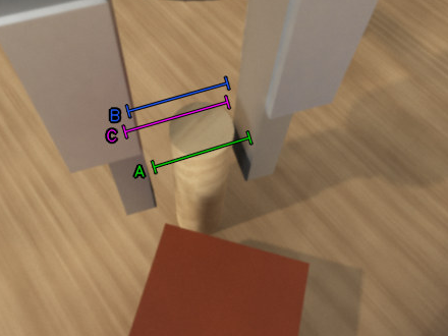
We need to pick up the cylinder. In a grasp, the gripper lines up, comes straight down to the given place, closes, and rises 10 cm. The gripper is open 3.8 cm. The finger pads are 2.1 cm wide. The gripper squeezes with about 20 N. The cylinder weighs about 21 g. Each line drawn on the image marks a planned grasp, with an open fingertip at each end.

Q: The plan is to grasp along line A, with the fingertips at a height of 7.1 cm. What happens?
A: It's held firmly, and lifts cleanly.
